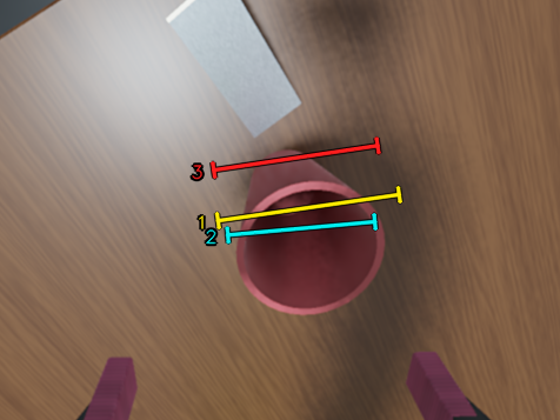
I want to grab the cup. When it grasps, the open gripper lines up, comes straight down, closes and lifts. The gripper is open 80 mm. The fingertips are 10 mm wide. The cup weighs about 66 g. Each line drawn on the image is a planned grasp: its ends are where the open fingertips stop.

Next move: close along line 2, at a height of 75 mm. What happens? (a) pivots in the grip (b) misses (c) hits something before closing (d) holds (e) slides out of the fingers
d
